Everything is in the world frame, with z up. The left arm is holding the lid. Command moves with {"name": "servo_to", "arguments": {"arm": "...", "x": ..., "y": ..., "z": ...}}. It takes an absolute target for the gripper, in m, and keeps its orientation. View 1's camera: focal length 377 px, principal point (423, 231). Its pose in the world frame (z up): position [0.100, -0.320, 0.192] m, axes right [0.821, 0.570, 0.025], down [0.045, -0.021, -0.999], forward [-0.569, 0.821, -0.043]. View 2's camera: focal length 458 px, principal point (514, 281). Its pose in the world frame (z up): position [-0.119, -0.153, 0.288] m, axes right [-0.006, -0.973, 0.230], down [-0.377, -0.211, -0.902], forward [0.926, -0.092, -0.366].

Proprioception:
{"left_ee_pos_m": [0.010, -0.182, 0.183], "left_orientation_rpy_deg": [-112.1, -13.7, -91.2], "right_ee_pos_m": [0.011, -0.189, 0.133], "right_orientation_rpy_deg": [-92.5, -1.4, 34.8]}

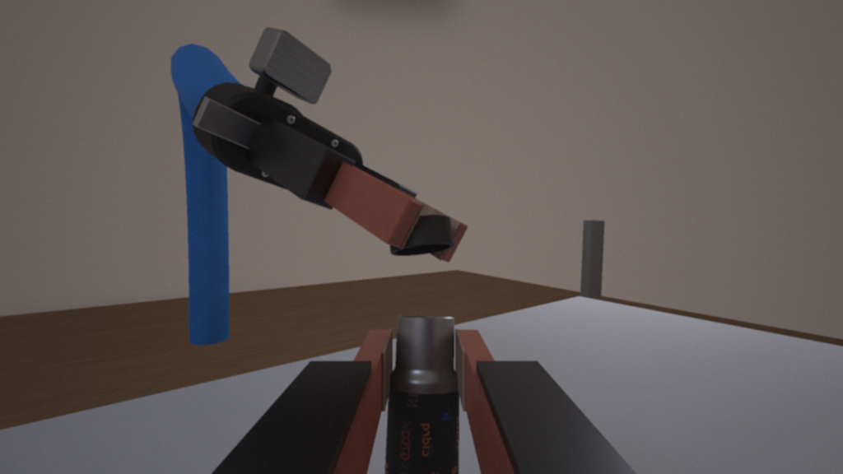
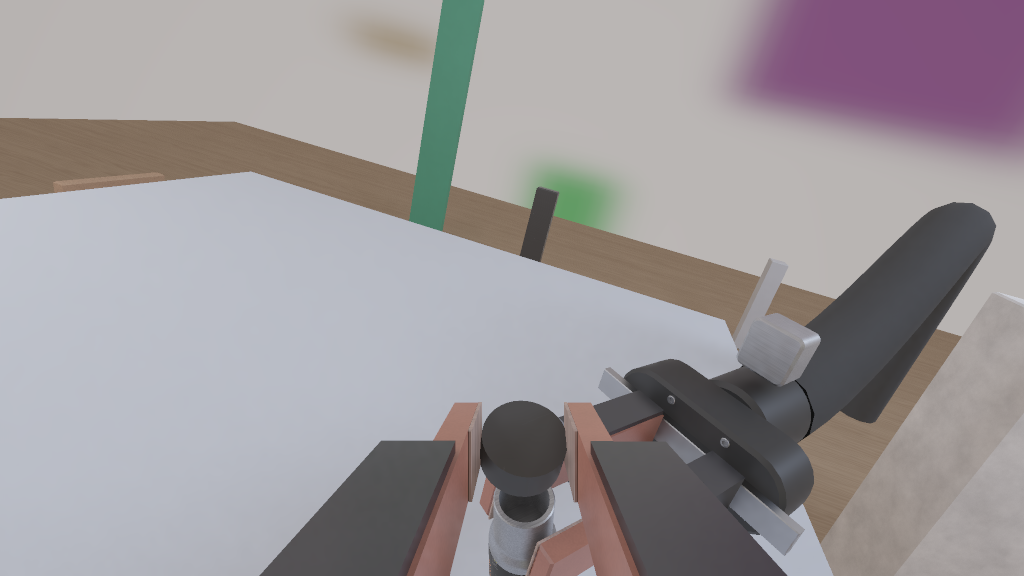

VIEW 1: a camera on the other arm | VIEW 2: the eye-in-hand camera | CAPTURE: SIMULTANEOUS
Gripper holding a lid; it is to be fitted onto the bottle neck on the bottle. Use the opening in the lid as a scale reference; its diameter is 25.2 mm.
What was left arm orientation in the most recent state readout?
[-112.1, -13.7, -91.2]
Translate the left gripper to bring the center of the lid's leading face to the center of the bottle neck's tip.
{"name": "servo_to", "arguments": {"arm": "left", "x": 0.018, "y": -0.190, "z": 0.156}}
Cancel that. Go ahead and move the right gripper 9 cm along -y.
{"name": "servo_to", "arguments": {"arm": "right", "x": 0.011, "y": -0.279, "z": 0.133}}
